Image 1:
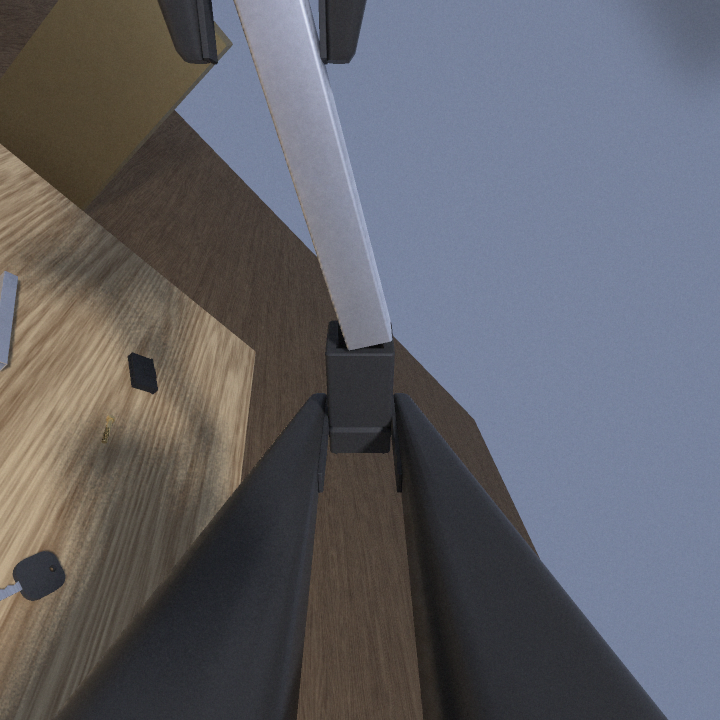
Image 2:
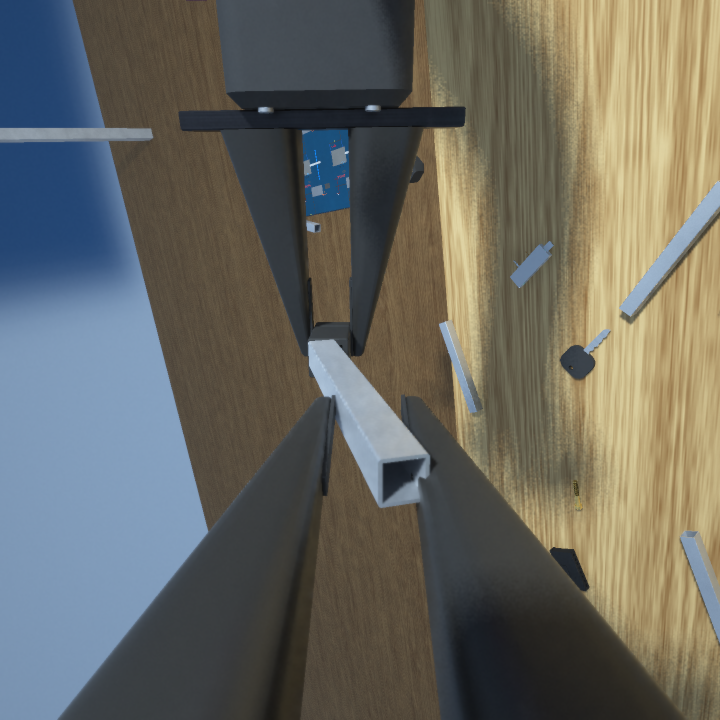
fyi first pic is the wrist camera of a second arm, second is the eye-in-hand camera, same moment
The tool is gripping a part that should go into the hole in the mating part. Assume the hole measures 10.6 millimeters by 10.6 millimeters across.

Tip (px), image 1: (369, 333)
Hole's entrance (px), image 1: (360, 336)
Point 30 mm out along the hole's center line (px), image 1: (360, 204)
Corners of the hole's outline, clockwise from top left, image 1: (337, 324), (382, 324), (383, 348), (336, 348)
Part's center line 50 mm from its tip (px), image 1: (297, 84)
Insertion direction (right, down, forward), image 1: [0.00, 0.83, 0.56]
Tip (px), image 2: (322, 353)
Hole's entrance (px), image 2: (328, 358)
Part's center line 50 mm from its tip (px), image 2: (351, 399)
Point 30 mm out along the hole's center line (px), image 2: (321, 385)
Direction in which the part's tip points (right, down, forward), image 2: [-0.24, -0.26, 0.94]
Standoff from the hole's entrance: 2.2 mm
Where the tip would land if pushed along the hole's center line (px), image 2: (322, 351)
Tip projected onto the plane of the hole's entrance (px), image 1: (369, 342)
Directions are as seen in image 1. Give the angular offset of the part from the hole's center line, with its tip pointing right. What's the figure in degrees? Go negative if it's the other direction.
14
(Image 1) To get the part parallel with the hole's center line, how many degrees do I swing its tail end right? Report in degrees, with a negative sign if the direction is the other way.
14
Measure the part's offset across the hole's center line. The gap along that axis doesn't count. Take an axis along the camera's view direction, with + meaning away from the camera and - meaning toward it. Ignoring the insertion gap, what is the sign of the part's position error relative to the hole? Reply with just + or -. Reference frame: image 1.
-
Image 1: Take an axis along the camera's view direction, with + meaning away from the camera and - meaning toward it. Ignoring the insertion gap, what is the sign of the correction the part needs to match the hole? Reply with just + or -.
+
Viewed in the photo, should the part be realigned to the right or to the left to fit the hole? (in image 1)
Left
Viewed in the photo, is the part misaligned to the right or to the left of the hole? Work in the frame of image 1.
Right
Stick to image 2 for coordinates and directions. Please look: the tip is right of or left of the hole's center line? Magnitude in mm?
Left, 2.8 mm
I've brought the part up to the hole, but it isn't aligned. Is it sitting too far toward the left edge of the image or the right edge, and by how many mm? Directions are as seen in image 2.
The left edge, 2.8 mm
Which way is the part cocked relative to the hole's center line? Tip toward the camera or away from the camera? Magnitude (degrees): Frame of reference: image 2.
Away, 5°
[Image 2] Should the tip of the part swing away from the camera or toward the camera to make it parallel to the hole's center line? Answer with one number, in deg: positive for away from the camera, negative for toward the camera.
-5
